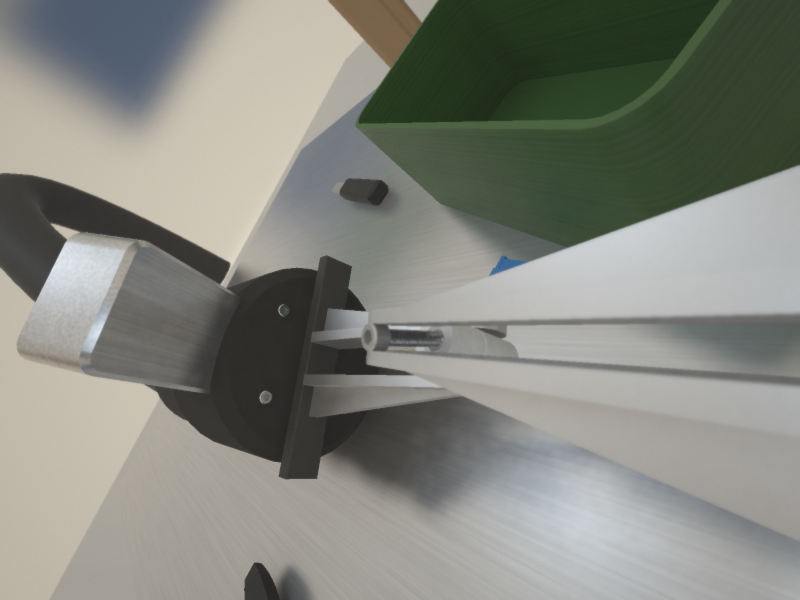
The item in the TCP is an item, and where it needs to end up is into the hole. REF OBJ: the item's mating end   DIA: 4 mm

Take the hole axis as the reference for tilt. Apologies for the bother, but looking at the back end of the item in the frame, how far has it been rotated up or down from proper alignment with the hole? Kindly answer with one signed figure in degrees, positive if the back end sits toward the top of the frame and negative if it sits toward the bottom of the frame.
-13°
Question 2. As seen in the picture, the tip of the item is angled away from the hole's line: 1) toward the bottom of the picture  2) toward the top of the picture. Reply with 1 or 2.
2
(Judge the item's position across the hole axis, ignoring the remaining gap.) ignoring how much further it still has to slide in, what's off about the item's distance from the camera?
it's too close
